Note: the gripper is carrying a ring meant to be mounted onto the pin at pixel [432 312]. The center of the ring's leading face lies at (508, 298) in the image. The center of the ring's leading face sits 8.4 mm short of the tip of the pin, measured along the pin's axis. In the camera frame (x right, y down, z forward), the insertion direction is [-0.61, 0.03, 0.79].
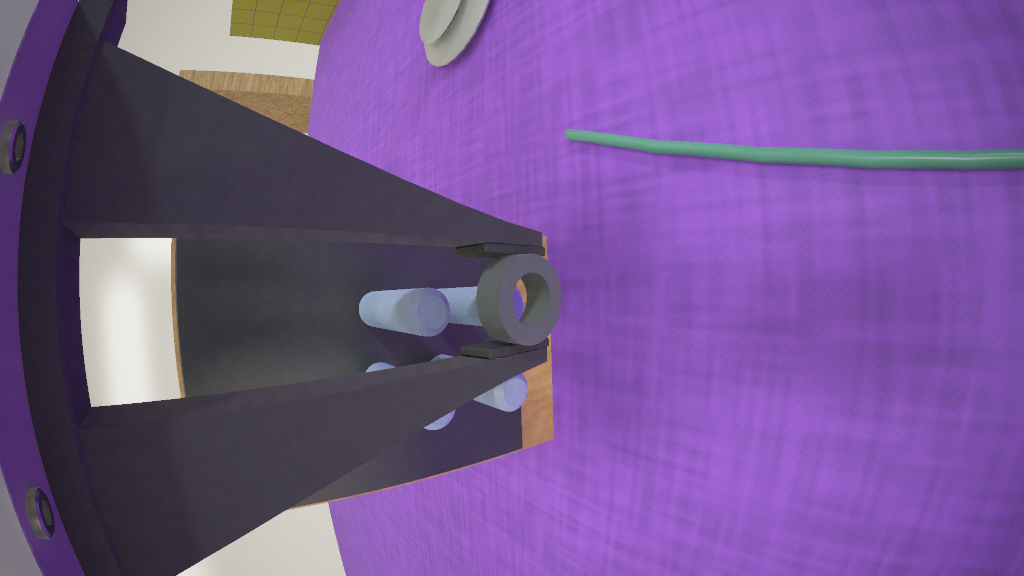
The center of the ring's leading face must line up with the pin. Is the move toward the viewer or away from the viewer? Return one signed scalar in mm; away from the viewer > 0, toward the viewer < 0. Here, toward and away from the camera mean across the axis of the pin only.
-13.9
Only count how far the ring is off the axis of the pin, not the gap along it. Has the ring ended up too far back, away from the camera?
Yes
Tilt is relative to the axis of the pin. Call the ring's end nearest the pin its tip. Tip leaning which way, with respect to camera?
Toward the camera.
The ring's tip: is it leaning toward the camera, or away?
toward
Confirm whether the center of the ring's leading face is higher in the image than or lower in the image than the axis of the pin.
Higher
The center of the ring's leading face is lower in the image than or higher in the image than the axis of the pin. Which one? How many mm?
3.2 mm higher
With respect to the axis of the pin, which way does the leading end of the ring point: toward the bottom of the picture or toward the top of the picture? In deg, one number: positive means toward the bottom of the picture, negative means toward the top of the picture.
-2
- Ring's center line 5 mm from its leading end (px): (525, 299)
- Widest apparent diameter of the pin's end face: 34 px
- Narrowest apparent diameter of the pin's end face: 30 px
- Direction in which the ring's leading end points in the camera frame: [-0.70, -0.02, 0.71]
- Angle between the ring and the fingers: 85°
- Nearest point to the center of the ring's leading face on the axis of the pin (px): (451, 313)
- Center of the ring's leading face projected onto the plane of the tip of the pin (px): (486, 298)
